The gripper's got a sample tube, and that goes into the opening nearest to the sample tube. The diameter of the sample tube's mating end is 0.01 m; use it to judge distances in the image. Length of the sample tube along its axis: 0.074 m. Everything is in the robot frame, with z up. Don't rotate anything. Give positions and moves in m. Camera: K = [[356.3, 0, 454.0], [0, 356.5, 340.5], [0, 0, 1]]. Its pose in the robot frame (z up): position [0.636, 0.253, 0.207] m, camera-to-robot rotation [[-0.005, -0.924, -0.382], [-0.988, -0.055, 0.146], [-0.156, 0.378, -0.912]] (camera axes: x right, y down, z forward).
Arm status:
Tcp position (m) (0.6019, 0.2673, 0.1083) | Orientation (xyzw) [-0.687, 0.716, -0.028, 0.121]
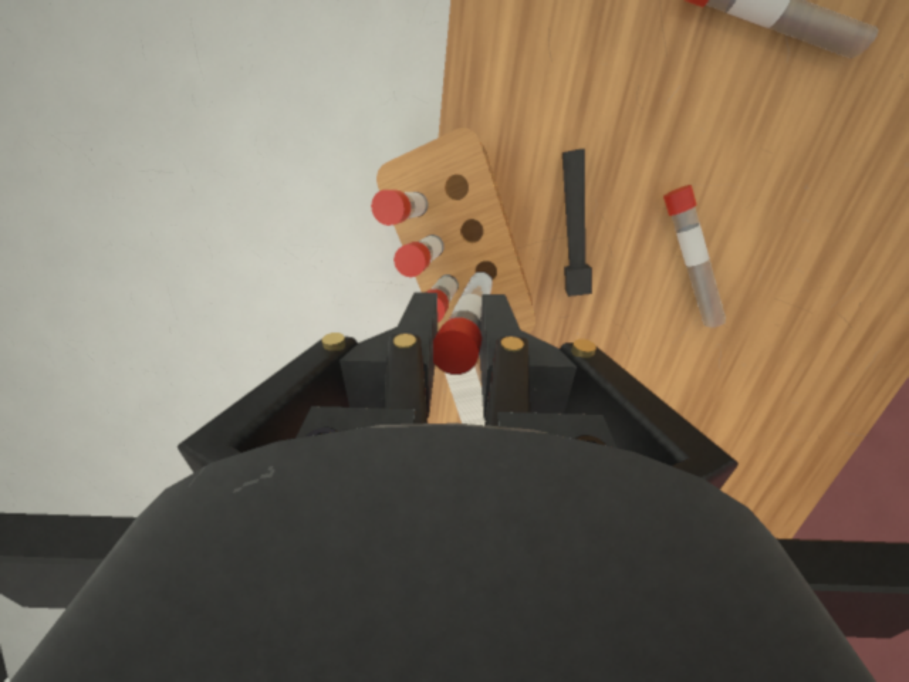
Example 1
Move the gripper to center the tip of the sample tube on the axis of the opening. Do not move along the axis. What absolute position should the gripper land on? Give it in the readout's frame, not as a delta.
(0.6034, 0.2664, 0.1083)
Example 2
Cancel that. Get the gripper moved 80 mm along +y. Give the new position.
(0.6019, 0.3473, 0.1083)
